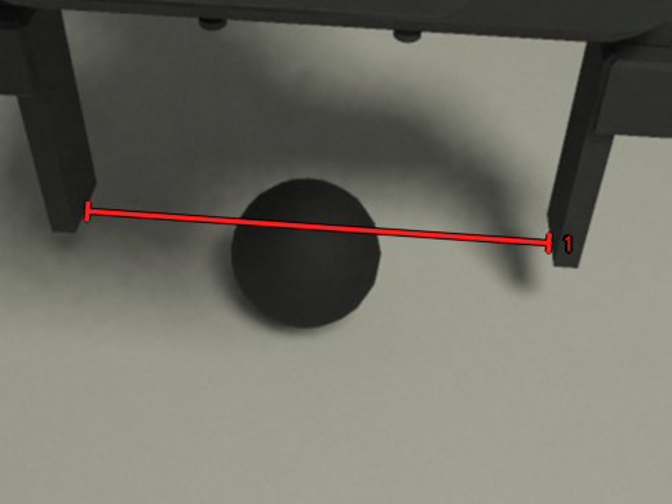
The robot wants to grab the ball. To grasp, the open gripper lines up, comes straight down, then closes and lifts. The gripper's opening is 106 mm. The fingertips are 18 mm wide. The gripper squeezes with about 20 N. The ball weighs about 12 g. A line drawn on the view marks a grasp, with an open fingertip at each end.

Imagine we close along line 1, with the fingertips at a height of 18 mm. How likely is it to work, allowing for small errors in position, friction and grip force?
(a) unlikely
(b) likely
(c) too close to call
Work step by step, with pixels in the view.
Open fingertips: (87, 211) and (549, 243)
Way in: clear.
The fingers overlap it by 15 mm from their tips.
Width at the pads: 32 mm
Once gripped, the pads press on it about 10° from head-on.
Weight: about 12 g
Center of mass: (306, 253), 7 mm horizontally from the middle of where it's gripped
The pads can hold that.
Answer: b
